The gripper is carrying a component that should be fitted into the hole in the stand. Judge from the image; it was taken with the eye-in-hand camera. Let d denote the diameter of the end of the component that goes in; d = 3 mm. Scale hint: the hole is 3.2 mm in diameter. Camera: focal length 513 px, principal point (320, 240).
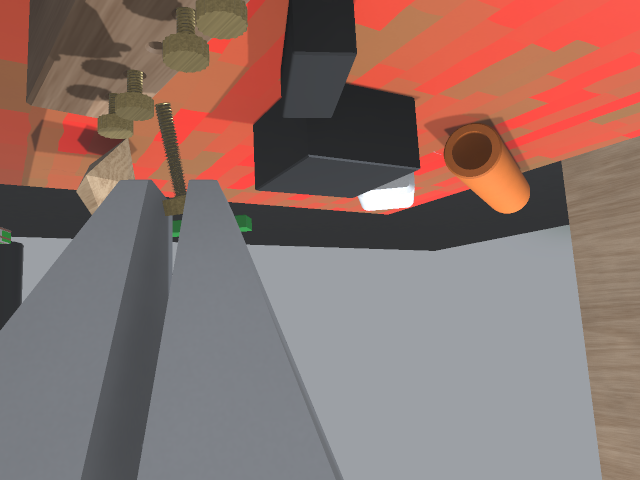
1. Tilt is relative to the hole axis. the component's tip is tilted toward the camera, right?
yes

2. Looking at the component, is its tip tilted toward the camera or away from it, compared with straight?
toward

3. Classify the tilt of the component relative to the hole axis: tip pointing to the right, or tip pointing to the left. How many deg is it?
Left, 11°

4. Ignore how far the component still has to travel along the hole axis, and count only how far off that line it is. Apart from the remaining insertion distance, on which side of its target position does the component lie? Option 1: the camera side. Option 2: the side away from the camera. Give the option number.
2

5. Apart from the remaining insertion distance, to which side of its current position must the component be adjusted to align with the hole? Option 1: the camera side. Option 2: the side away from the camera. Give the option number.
1

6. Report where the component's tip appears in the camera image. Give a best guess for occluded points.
(162, 103)

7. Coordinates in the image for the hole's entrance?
(157, 48)

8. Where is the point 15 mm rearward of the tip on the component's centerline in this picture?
(179, 185)

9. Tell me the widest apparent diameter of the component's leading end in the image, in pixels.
17 px

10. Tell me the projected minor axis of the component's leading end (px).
3 px

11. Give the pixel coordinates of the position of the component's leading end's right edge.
(170, 102)

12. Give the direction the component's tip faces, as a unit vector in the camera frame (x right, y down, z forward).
[-0.16, -0.98, -0.15]

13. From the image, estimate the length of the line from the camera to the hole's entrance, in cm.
10.2 cm

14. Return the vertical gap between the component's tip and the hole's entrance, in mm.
9.3 mm

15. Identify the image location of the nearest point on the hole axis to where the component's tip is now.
(157, 97)

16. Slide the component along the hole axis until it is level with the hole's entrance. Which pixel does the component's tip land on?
(162, 56)
